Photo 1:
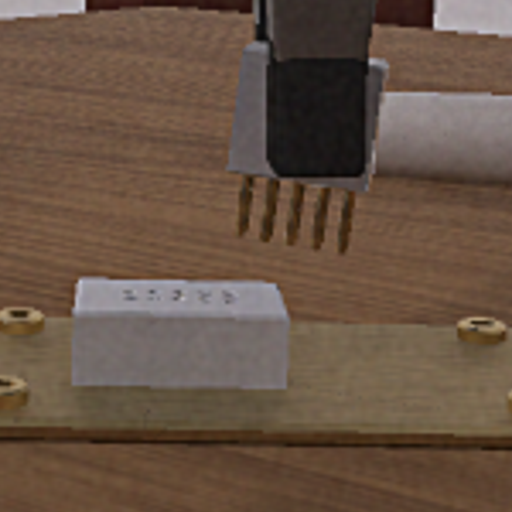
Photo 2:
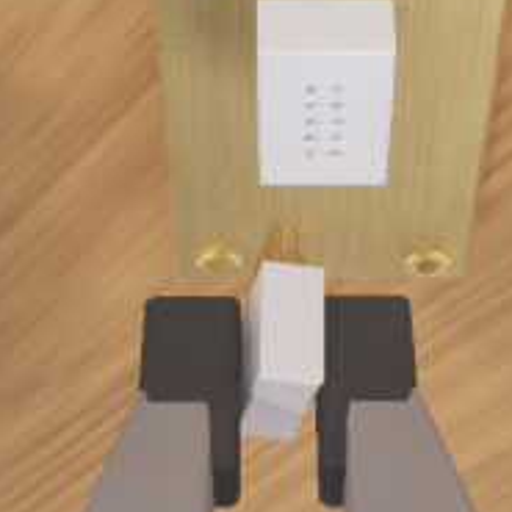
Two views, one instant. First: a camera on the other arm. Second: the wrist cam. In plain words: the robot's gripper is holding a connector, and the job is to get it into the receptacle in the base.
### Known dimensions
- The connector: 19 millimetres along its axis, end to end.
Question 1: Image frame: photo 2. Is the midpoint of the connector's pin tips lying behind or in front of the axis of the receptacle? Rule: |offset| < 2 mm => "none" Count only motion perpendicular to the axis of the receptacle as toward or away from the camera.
behind

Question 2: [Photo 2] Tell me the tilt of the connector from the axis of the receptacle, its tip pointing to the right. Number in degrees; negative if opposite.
+1

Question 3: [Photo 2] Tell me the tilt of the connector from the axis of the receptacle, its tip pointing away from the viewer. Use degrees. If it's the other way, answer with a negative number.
-5

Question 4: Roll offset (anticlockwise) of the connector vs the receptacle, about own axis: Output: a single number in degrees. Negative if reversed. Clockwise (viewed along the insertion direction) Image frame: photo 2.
-12

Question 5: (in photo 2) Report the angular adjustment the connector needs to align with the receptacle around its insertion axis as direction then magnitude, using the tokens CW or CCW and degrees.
CCW 12

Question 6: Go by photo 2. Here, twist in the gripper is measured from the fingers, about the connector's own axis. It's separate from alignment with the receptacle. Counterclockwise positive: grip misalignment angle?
-12°

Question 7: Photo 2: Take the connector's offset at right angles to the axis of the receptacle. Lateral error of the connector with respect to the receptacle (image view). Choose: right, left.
Left

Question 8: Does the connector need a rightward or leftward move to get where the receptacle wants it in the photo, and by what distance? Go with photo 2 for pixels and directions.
Rightward, 5 mm
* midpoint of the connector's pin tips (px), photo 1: (291, 242)
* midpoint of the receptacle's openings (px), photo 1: (180, 295)
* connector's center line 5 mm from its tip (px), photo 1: (297, 192)
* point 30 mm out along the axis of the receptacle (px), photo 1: (189, 1)
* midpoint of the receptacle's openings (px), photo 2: (324, 123)
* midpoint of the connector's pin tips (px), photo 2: (280, 239)
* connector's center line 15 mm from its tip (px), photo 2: (277, 373)
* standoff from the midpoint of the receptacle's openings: 7 mm
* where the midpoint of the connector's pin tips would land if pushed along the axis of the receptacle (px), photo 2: (280, 187)
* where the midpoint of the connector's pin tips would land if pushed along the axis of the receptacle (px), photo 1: (288, 309)
